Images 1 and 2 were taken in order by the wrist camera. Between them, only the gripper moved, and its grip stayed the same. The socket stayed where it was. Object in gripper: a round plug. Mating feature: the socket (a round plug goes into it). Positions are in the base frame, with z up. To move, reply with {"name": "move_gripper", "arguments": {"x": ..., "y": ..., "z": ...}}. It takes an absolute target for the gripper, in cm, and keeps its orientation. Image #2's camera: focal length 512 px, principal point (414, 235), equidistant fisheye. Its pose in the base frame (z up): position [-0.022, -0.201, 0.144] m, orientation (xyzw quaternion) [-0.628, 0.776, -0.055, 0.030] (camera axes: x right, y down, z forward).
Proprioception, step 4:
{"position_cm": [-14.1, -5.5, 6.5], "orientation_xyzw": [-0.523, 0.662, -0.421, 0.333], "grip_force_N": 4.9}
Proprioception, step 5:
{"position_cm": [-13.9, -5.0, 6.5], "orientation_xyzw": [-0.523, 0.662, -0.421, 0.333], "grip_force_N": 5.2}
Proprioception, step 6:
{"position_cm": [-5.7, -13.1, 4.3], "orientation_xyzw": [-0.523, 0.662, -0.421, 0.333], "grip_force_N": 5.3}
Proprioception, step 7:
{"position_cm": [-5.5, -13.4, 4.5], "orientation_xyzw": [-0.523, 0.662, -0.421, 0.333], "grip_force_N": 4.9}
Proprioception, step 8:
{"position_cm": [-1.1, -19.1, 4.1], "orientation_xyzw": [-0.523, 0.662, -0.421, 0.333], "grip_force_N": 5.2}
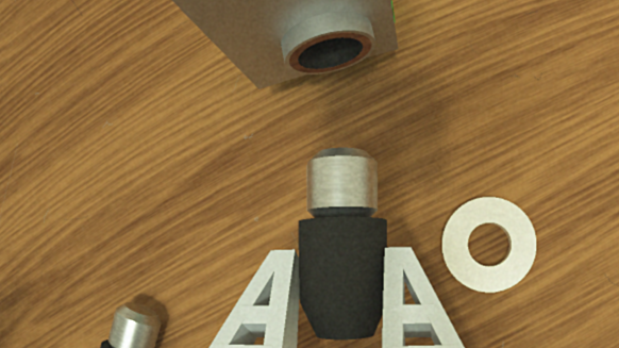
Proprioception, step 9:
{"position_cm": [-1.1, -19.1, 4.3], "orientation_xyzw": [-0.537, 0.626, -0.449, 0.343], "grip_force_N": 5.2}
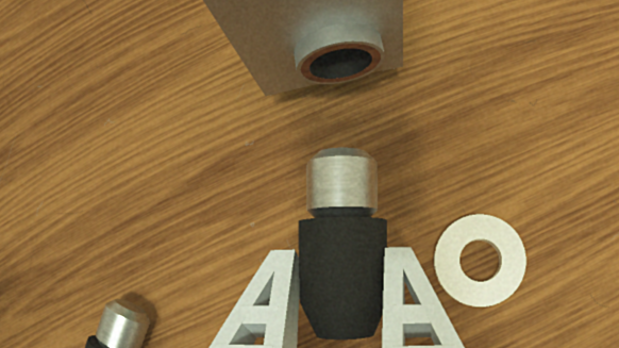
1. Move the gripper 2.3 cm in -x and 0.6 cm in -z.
{"name": "move_gripper", "arguments": {"x": -3.4, "y": -19.1, "z": 3.7}}

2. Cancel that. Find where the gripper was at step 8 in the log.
[-1.1, -19.1, 4.1]

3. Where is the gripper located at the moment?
[-1.1, -19.1, 4.3]
